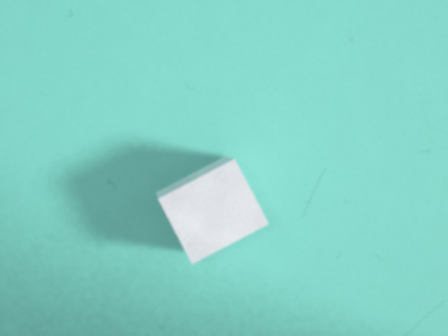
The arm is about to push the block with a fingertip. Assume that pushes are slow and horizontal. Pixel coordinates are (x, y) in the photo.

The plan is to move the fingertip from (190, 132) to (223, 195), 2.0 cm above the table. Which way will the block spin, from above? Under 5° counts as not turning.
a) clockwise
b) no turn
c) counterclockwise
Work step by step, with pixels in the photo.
In the photo, it goes mostly down.
The center of mass is at (209, 207).
The push's line passes right of the center of mass.
Pushing down, right of the center of mass, turns it clockwise.
Answer: a
